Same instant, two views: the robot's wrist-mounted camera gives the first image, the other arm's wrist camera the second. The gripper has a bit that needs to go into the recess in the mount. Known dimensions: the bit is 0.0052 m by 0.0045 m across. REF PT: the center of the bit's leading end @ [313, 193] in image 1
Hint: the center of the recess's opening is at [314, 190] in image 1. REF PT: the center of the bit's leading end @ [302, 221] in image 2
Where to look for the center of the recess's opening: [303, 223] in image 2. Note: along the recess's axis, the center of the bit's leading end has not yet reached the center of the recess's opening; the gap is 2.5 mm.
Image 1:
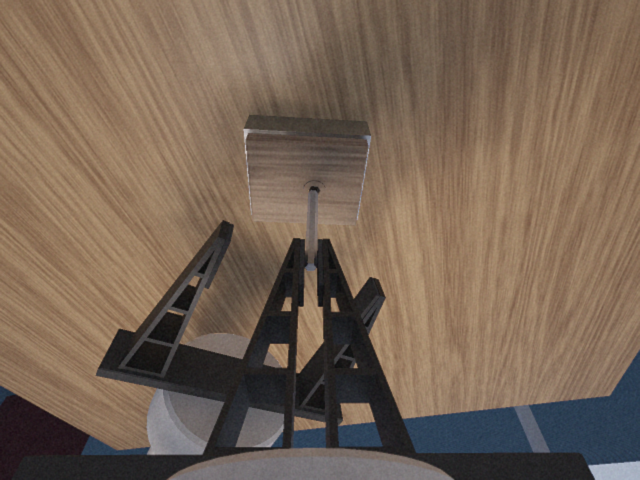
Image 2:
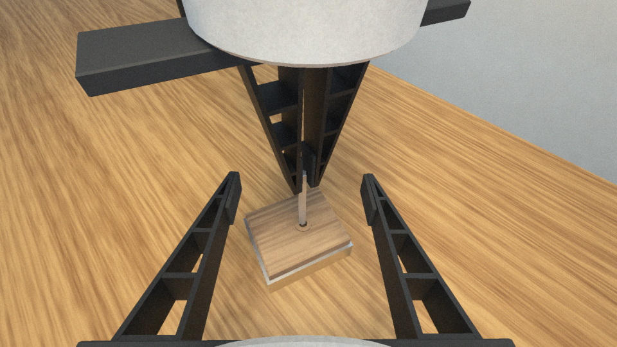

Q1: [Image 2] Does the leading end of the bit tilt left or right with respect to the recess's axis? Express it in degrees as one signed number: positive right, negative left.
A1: 0.4
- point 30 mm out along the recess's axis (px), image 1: [314, 225]
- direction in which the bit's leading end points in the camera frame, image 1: [0.00, -0.66, 0.75]

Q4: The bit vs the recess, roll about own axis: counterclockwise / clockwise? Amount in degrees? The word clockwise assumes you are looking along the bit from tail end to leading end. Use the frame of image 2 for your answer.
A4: counterclockwise, 1.4°
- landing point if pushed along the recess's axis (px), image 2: [302, 223]
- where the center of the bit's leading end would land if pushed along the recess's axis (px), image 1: [313, 191]
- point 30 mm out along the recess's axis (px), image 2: [303, 199]
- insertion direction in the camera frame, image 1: [-0.01, -0.65, 0.76]
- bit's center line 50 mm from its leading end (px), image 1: [311, 259]
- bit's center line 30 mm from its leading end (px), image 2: [302, 198]
